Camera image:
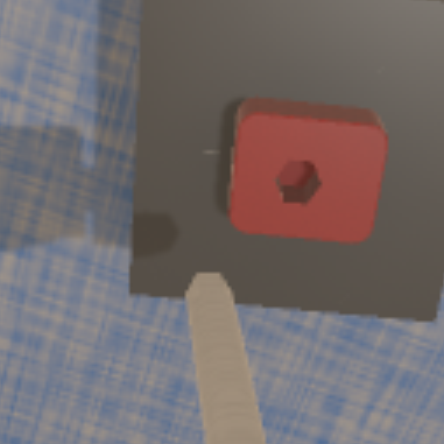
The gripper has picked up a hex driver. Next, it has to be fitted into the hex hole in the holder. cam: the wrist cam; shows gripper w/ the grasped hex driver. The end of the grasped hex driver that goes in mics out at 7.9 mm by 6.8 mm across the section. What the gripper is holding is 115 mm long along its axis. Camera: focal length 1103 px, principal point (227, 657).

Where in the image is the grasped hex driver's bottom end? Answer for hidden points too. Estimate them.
(208, 292)

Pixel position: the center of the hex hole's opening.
(298, 182)

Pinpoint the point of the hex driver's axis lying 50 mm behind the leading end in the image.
(232, 427)

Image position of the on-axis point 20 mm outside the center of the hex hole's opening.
(305, 221)

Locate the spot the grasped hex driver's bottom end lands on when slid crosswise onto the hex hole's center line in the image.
(307, 229)

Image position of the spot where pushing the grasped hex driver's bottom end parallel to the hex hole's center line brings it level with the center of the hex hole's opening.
(208, 241)

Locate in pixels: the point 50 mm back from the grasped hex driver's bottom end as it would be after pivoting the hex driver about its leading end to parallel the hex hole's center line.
(208, 440)

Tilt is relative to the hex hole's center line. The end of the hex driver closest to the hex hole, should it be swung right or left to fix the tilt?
It should be swung right.

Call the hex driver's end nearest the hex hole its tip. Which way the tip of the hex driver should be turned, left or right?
It should be turned to the right.

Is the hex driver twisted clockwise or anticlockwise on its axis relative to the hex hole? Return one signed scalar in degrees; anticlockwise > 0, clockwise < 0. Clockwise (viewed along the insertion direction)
6

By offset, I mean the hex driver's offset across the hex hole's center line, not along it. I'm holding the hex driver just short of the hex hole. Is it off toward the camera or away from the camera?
It's off away from the camera.

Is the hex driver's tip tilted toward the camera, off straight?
No.

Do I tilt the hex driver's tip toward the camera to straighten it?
Yes.
